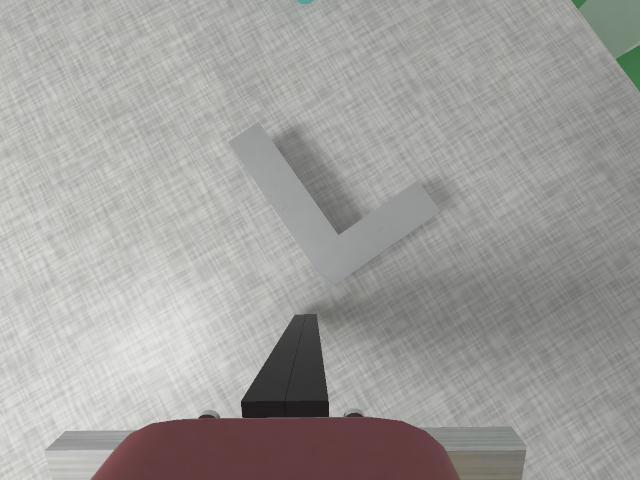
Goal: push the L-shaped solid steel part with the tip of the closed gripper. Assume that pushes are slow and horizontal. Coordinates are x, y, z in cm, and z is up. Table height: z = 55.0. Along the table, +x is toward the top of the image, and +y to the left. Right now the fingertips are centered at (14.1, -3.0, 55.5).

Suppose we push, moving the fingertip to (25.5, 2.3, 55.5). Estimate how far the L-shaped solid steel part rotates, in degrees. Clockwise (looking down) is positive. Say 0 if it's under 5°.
0

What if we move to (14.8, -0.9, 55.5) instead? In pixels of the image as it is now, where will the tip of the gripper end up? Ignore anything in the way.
(269, 305)

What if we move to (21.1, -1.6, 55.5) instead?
(282, 196)
